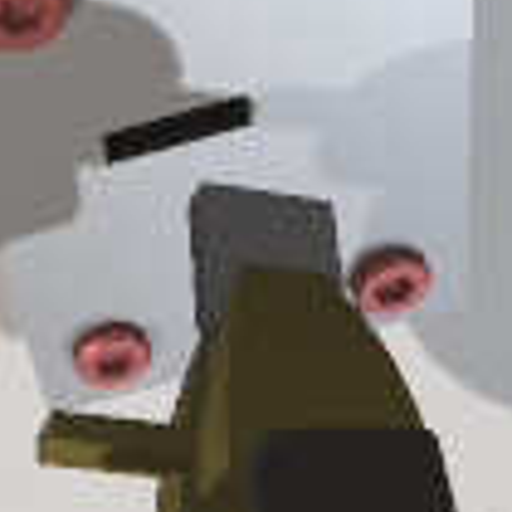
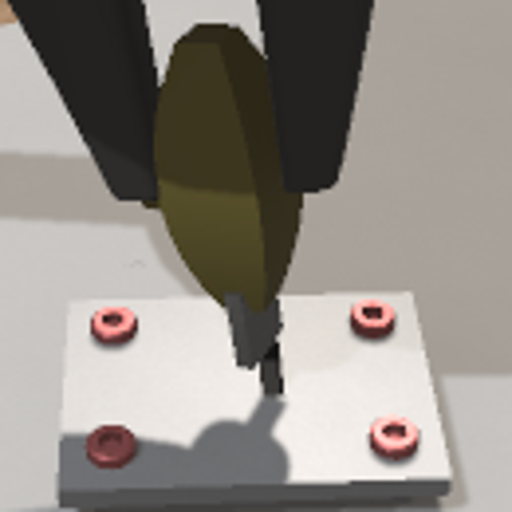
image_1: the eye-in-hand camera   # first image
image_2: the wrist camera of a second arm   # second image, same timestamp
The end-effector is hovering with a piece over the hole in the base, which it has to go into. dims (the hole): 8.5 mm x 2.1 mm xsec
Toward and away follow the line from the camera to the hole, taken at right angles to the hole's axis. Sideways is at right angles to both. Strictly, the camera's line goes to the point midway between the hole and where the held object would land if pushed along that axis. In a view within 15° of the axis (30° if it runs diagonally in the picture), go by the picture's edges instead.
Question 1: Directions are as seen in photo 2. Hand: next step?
Tilt the piece's rear end 9° to the right and 9° nearer to the camera, pivoting on its leading end. Twist it 27° anticlockwise, as seen from its rear end. Move the piece 1.1 mm to the right and 3.6 mm further from the camera. Then guide it straight in.
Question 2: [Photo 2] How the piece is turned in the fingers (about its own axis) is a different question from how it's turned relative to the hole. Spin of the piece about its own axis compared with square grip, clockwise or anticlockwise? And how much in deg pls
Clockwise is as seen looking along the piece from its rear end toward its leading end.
Clockwise, 13°
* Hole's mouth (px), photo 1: [177, 130]
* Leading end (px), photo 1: [260, 199]
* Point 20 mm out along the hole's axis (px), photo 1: [256, 378]
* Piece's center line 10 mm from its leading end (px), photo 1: [274, 346]
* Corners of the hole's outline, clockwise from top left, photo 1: [105, 136], [245, 97], [248, 123], [111, 162]
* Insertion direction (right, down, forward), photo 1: [-0.13, -0.79, 0.59]
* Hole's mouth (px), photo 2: [270, 367]
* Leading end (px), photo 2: [260, 348]
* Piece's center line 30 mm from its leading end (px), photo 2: [216, 91]
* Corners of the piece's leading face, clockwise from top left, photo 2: [267, 328], [282, 330], [253, 369], [238, 368]
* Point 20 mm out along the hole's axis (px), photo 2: [274, 226]
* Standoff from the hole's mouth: 6.1 mm
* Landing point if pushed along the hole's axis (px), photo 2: [260, 389]
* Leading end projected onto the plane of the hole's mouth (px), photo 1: [236, 131]
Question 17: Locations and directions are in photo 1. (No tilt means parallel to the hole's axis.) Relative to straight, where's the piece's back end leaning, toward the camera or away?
It's leaning away from the camera.
